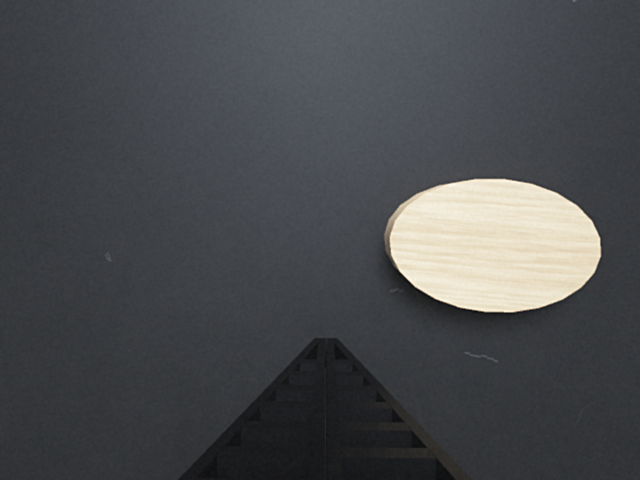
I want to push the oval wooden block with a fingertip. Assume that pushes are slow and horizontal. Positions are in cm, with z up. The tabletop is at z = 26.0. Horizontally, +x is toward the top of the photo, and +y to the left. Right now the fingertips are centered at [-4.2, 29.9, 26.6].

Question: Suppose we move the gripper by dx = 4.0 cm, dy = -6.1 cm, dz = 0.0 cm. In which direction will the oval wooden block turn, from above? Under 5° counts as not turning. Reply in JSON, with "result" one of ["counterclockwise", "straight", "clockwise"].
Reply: {"result": "straight"}

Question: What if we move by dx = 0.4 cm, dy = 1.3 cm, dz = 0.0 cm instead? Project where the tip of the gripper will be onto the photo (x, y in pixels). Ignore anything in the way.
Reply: [296, 334]
